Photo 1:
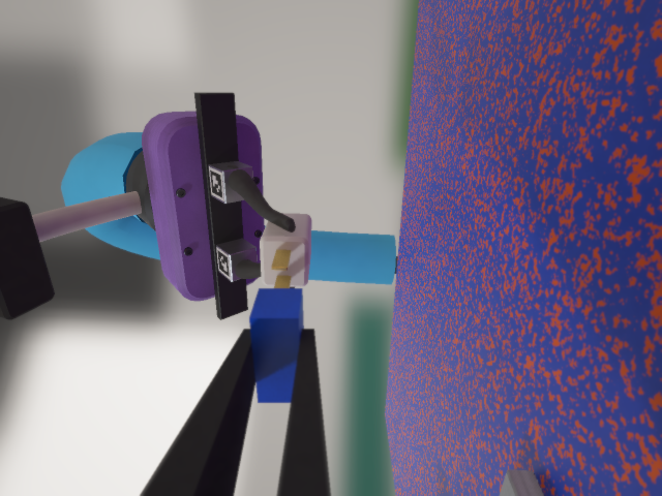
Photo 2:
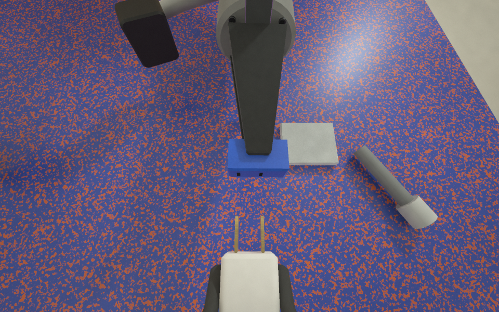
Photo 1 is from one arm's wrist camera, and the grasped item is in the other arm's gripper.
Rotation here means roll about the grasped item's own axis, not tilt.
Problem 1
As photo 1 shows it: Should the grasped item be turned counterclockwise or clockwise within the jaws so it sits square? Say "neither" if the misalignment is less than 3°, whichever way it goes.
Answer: neither
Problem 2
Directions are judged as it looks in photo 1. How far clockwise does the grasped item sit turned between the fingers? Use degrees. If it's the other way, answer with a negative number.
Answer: 0.0
